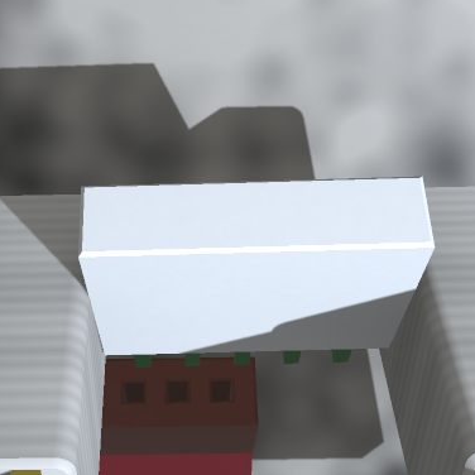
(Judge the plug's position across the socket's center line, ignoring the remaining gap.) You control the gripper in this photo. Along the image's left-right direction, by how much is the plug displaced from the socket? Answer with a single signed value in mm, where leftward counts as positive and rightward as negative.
-12 mm
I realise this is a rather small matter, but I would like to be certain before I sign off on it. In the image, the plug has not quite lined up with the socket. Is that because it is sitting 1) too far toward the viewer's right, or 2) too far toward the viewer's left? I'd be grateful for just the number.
1
